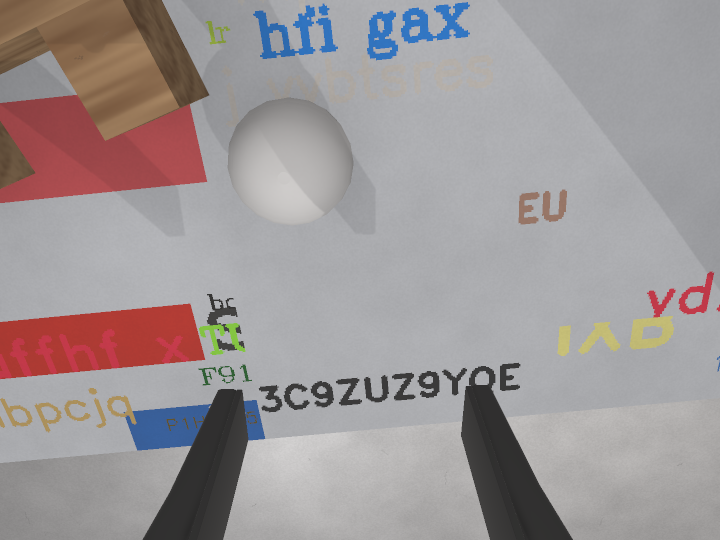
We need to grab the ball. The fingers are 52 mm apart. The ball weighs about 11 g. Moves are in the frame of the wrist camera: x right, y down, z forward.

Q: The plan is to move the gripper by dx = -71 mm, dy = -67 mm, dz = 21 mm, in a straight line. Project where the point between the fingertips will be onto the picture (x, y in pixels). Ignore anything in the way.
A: (103, 154)

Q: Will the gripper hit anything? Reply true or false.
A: true

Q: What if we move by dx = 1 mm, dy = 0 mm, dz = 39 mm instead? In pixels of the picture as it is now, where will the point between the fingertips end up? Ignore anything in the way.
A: (358, 378)

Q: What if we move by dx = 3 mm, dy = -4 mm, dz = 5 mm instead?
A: (368, 392)

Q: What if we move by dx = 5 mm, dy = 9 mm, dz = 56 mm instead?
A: (370, 393)

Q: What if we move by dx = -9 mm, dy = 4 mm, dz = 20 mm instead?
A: (322, 408)

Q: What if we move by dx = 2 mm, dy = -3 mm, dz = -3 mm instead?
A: (363, 404)

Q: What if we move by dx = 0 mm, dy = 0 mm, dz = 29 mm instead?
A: (355, 385)

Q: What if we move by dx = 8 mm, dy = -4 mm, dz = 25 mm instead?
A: (382, 375)

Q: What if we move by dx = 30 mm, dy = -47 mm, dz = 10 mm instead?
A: (470, 221)
